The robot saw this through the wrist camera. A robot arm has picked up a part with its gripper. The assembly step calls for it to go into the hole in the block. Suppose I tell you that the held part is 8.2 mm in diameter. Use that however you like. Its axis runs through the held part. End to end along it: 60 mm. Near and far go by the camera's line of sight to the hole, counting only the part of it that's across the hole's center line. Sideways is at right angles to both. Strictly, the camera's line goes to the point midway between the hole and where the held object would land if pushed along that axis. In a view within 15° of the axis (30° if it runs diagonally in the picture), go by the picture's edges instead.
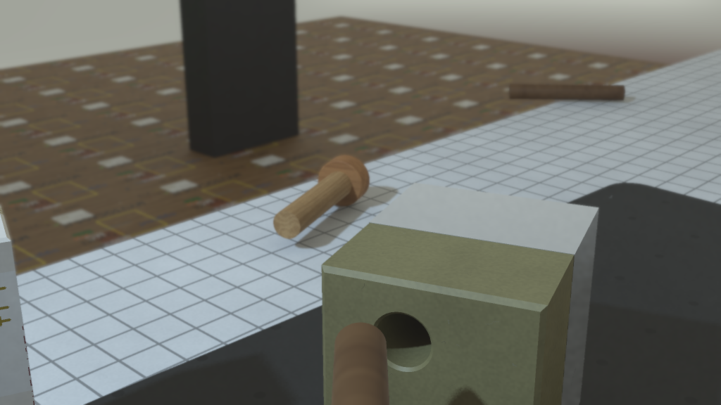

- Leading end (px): (360, 345)
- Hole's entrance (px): (401, 342)
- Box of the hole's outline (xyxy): [374, 315, 430, 368]
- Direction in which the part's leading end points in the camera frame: [0.00, -0.36, 0.93]
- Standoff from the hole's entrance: 18.9 mm
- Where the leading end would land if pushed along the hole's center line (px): (403, 296)
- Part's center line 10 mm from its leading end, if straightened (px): (333, 376)

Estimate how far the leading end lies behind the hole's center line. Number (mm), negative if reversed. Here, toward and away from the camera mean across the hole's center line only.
-7.6

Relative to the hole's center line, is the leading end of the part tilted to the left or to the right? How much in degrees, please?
Left, 20 degrees

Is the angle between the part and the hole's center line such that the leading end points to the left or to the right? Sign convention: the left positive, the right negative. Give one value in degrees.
20
